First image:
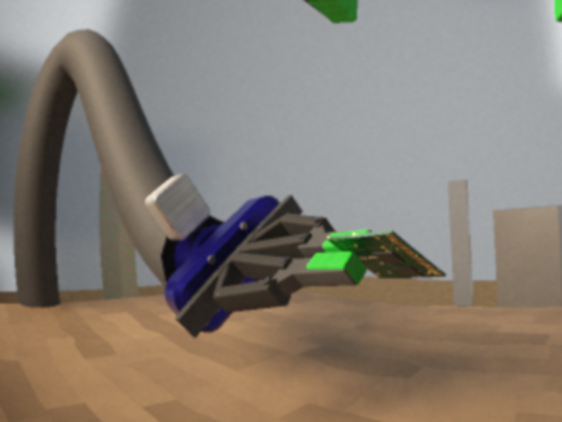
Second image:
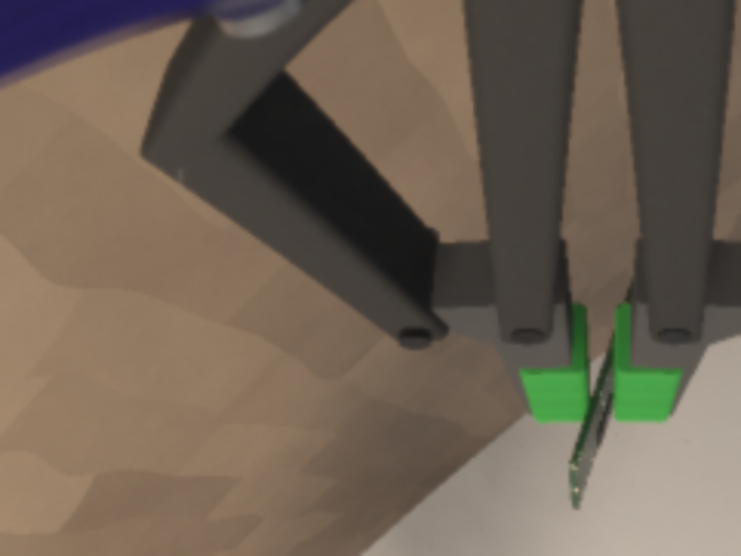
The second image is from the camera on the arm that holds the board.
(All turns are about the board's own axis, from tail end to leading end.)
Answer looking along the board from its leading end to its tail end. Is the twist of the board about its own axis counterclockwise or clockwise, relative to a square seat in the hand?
counterclockwise
